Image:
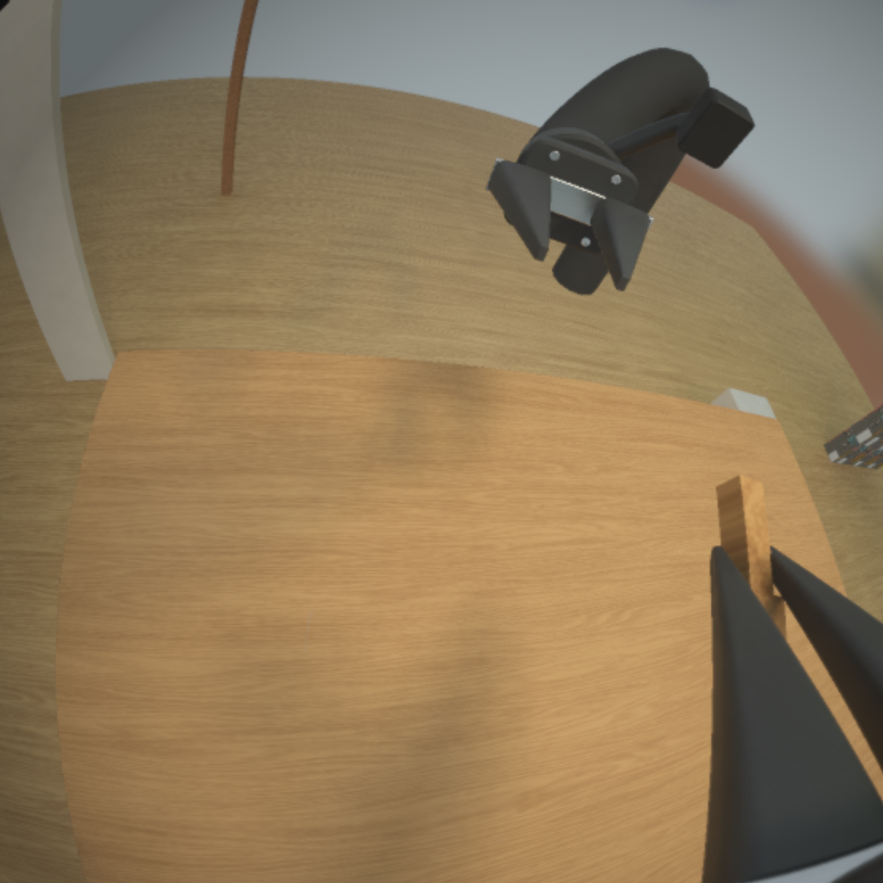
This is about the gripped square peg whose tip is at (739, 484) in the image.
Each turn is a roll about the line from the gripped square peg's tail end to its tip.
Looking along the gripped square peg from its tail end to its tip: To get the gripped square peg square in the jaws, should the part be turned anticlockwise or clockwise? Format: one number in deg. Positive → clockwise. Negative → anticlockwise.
-25
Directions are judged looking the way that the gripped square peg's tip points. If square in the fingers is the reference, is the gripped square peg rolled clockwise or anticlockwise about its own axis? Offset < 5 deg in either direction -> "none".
Clockwise
